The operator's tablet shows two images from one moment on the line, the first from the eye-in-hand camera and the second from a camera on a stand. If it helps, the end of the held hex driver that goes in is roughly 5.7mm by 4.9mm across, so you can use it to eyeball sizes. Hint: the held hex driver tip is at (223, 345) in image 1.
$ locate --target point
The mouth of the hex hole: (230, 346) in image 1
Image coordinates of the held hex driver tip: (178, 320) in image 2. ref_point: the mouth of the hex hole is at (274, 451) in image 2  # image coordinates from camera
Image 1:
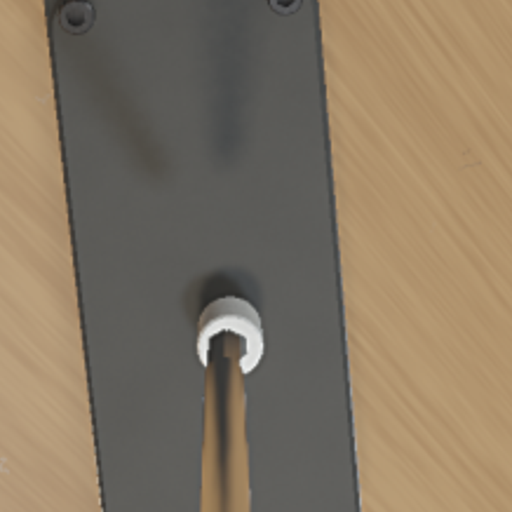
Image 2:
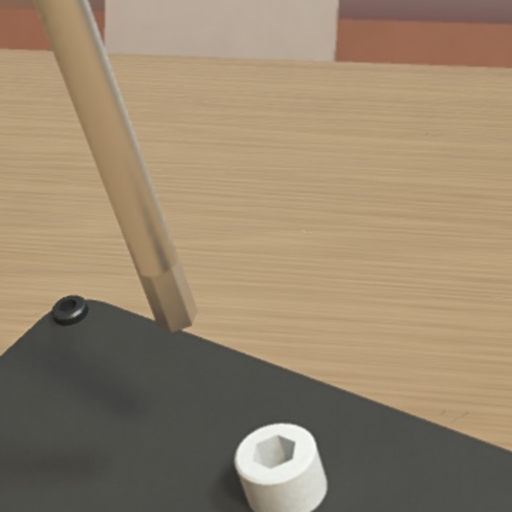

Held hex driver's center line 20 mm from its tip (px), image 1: (224, 410)
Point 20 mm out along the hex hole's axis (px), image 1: (231, 405)
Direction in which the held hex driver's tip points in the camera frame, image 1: [-0.01, -0.10, 0.99]
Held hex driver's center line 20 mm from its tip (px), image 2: (133, 199)
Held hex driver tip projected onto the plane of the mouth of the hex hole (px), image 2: (217, 429)
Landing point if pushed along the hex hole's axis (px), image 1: (223, 291)
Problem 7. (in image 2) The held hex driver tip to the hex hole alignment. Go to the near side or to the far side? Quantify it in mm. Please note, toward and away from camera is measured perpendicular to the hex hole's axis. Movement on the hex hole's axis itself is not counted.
Near side, 7.7 mm
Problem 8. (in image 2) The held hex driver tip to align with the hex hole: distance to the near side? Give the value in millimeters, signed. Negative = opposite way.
7.7
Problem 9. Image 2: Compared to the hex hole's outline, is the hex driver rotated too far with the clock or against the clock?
with
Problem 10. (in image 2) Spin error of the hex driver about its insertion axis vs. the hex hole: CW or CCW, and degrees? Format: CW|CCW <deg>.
CW 5
